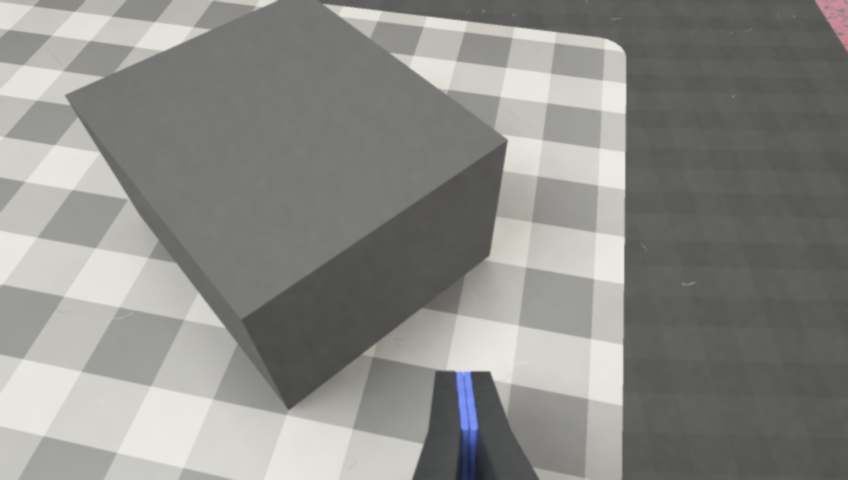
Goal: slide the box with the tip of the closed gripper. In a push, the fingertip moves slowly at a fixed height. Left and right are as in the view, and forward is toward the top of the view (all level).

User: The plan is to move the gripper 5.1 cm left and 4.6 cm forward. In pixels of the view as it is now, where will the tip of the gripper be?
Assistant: [297, 270]

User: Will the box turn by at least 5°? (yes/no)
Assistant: yes

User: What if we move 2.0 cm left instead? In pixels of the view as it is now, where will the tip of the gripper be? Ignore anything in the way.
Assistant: [391, 409]

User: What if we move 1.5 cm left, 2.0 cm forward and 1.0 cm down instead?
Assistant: [409, 359]

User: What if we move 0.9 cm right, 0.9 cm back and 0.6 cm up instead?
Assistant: [498, 437]

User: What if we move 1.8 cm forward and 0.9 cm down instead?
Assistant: [458, 362]
